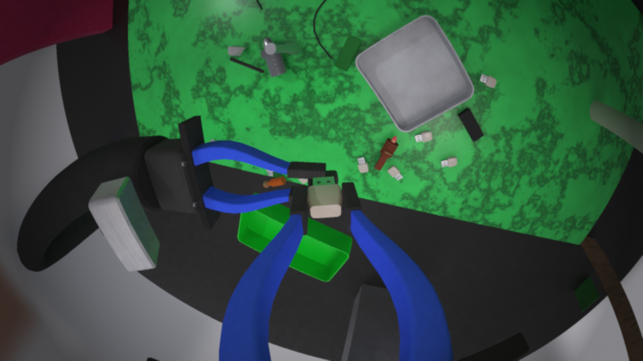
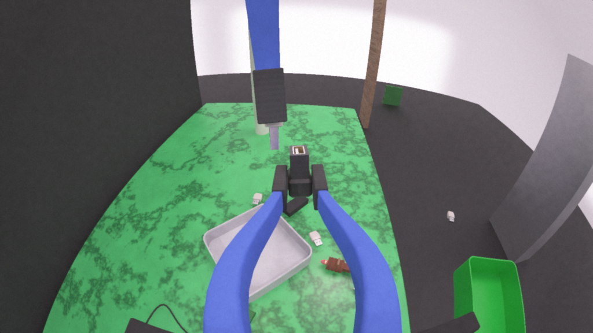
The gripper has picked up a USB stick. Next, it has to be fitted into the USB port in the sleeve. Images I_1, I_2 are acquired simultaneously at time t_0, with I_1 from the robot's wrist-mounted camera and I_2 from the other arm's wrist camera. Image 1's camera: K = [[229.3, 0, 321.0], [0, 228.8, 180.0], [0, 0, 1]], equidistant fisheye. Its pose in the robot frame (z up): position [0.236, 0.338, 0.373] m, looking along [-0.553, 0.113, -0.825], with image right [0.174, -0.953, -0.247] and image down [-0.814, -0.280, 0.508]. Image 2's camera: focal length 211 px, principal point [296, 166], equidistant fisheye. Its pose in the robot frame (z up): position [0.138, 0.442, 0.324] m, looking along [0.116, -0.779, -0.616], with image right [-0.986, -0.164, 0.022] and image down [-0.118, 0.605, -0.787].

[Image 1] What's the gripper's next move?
Twist the USB stick 2.7° clockwise, as seen from its rear end. Shift the USB stick 12.4 mm further from the camera. Then guide it straight in.
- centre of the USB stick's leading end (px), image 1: [323, 180]
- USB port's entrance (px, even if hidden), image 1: [323, 196]
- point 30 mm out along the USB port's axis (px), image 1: [325, 228]
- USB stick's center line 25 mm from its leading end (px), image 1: [325, 206]
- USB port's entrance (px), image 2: [298, 149]
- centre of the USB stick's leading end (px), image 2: [274, 146]
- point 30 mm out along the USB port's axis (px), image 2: [296, 92]
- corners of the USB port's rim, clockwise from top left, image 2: [293, 146], [302, 146], [304, 153], [294, 153]
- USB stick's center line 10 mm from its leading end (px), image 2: [274, 127]
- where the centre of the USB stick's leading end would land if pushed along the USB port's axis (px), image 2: [275, 150]
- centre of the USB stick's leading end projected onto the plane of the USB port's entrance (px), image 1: [323, 178]
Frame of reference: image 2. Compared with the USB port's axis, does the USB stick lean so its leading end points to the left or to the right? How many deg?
left, 1.5°
